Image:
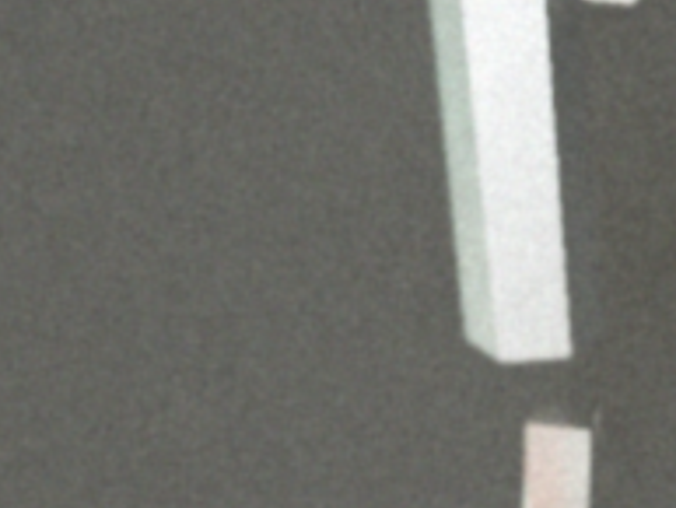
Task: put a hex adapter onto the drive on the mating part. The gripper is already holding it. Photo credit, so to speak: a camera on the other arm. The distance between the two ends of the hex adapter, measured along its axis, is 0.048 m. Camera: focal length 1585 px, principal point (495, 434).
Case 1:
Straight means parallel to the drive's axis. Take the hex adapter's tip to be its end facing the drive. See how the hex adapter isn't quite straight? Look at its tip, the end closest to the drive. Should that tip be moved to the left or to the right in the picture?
Left
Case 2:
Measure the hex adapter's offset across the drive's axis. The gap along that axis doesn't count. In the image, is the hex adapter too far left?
Yes
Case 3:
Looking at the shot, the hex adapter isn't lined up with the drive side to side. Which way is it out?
Left
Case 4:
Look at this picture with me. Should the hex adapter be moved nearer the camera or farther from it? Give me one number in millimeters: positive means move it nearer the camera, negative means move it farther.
+6 mm
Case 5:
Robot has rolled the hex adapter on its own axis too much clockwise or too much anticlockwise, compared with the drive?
clockwise
